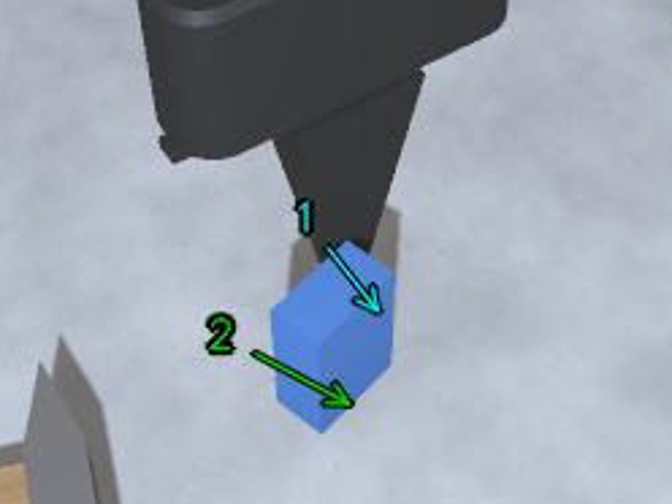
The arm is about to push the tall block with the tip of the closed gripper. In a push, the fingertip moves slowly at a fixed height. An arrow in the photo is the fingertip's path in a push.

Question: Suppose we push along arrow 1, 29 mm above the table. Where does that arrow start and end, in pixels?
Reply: From (327, 247) to (377, 310)

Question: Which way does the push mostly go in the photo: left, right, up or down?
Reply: down

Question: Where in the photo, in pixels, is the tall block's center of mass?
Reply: (334, 339)

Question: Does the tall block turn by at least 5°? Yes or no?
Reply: Yes
